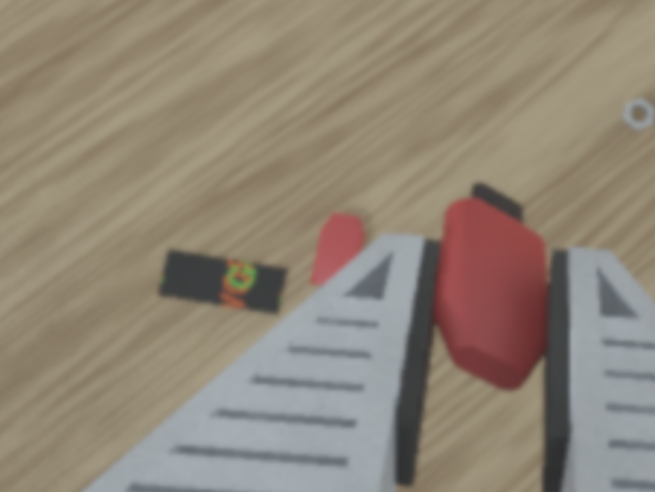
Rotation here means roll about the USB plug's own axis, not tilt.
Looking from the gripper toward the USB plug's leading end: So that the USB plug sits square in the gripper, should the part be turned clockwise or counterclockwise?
counterclockwise

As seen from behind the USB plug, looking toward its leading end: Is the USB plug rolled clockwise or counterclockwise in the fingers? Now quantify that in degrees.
clockwise, 31°

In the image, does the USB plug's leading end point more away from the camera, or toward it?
away

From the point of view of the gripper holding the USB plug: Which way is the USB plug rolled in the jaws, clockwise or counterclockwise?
clockwise

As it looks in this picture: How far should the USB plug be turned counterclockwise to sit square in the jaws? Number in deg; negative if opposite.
31
